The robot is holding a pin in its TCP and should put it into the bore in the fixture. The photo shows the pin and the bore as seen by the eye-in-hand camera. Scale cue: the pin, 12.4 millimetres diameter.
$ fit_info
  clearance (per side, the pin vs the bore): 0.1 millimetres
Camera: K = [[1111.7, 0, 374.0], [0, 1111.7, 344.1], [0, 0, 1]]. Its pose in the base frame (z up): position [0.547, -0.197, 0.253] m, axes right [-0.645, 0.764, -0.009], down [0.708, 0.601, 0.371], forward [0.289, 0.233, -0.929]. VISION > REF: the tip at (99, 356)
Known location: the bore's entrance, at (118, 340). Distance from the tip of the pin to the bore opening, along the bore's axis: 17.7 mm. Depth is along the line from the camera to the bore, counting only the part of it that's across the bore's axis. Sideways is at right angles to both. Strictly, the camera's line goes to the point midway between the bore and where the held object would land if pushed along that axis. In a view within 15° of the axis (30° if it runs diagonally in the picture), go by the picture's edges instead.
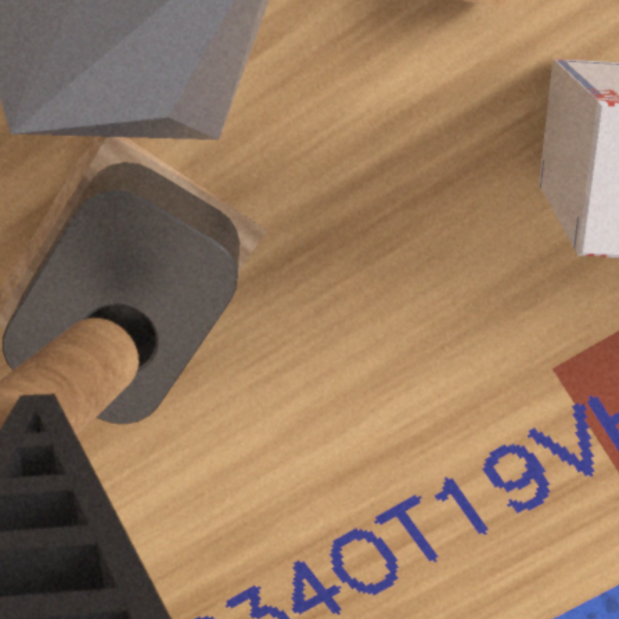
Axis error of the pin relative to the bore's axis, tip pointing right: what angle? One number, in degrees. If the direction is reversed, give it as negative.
+16

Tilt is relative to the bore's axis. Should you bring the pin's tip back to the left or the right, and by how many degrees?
The left, 16°

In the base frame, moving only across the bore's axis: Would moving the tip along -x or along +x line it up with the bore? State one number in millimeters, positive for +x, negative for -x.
+4.2

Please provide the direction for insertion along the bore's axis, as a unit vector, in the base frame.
[0.01, -0.12, -0.99]

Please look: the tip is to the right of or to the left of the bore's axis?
left

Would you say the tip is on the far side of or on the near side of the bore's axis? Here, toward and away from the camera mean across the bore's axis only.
near side

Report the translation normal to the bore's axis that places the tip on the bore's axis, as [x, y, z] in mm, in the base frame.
[4.2, 3.7, -0.4]

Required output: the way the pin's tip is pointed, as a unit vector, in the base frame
[-0.07, 0.14, -0.99]

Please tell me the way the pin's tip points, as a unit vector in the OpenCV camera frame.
[0.16, -0.33, 0.93]

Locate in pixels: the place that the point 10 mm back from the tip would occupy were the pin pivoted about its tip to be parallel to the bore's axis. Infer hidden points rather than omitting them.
(90, 386)

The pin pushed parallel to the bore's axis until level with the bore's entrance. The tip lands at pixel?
(113, 310)

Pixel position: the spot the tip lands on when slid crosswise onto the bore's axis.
(104, 388)
